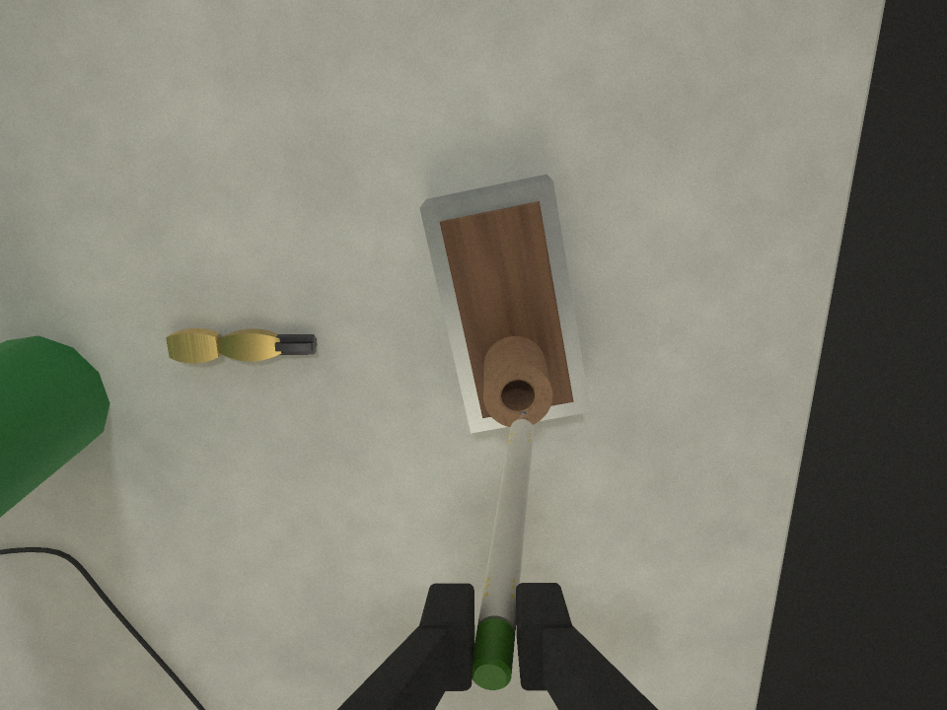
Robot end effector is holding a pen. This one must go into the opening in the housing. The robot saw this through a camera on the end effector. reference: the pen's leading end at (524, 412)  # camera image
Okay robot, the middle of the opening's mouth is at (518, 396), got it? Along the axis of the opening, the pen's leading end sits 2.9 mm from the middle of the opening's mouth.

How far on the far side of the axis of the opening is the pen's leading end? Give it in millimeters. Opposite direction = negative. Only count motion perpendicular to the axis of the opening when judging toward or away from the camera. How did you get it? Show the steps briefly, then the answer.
Leading end at (524, 412), opening at (518, 396)
Gap along the axis ≈ 2.9 mm
Pushed straight in, it lands at (524, 409)
Its miss has a component of 13.5 px away from the camera
Scale that way ≈ 2.24 px/mm
Offset = 13.5 / 2.24 = 6.0 mm
So: +6.0
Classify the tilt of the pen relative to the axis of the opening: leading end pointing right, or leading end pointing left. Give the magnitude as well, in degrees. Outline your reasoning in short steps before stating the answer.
Leading end at (524, 412)
50 mm back along its center line: (516, 471)
If it were straight, that would be at (531, 471)
The difference has a component of 14.7 px left
At about 2.94 px/mm, that's 14.7 / 2.94 = 5.0 mm
Its rear end leans asin(5.0 / 50) = 6° that way, so its leading end points right
So: right, 6°
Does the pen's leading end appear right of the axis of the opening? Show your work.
Leading end at (524, 412), opening at (518, 396)
Gap along the axis ≈ 2.9 mm
Pushed straight in, it lands at (524, 409)
Its miss has a component of 4.5 px right
Scale that way ≈ 2.44 px/mm
Offset = 4.5 / 2.44 = 1.8 mm
So: yes
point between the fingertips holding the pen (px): (495, 611)
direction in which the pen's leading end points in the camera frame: [0.12, -0.33, 0.94]
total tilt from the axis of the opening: 6°
